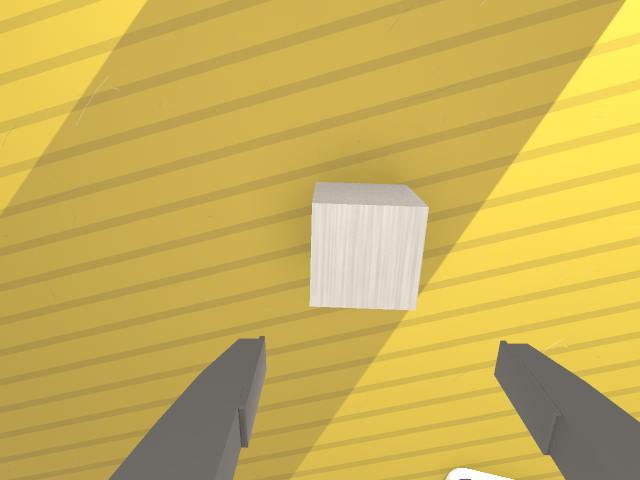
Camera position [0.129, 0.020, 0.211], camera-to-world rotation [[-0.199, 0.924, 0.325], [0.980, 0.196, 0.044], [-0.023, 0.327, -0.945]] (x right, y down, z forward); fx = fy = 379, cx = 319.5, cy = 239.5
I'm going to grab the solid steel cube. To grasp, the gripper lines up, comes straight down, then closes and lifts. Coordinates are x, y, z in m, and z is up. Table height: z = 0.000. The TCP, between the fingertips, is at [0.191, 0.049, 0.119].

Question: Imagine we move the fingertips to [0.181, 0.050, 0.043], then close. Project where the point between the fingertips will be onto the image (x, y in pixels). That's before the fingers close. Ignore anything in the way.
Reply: [368, 237]

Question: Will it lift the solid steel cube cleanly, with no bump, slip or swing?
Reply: Yes

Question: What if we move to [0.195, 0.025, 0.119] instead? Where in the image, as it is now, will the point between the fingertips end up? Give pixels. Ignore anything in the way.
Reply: [297, 352]

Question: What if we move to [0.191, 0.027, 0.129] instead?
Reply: [302, 363]

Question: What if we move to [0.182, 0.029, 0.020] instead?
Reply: [323, 218]
